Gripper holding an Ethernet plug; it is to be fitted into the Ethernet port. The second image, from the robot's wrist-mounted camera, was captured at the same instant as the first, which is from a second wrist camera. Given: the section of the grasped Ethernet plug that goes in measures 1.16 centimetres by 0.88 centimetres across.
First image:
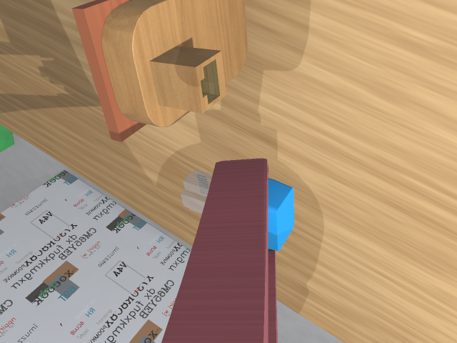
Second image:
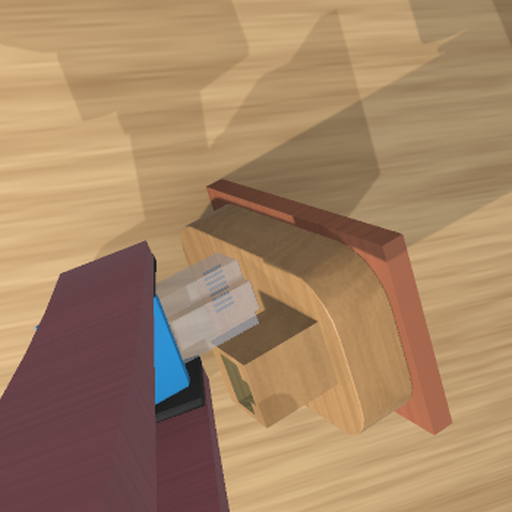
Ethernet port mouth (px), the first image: (212, 82)
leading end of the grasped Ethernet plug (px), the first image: (191, 189)
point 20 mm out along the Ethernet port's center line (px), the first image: (271, 90)
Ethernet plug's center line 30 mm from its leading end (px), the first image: (279, 217)
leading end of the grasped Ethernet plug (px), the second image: (239, 286)
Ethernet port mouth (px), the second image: (237, 384)
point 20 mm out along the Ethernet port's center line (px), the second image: (149, 436)
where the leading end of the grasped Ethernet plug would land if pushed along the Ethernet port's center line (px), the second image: (240, 285)
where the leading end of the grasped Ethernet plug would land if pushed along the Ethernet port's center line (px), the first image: (190, 188)

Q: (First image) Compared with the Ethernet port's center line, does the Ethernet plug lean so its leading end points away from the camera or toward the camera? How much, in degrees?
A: toward, 1 deg

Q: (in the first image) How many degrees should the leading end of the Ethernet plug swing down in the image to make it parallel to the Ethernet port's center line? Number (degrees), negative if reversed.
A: 1

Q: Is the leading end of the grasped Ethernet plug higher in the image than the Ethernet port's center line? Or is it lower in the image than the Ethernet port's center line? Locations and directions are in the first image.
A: lower

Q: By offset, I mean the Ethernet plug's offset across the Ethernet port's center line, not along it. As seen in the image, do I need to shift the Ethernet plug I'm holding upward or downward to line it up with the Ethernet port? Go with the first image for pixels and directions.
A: upward

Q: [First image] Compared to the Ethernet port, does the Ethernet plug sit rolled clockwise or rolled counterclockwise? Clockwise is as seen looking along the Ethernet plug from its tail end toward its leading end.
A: counterclockwise

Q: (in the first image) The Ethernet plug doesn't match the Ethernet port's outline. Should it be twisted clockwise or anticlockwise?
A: clockwise
